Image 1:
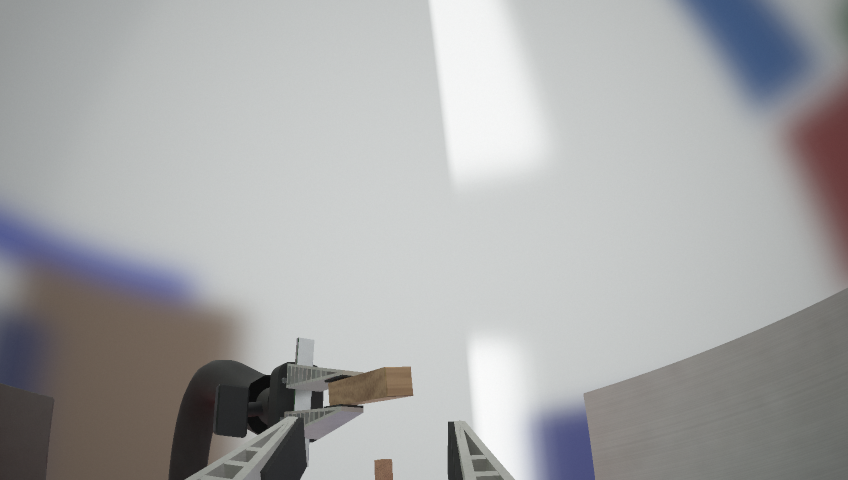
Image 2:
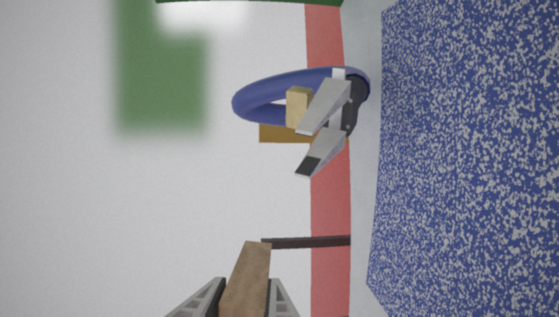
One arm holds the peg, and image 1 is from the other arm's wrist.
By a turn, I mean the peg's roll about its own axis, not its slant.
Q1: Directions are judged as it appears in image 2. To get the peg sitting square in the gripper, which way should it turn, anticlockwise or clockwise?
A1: Anticlockwise
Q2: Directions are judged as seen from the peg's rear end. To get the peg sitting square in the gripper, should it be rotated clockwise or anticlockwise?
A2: Anticlockwise
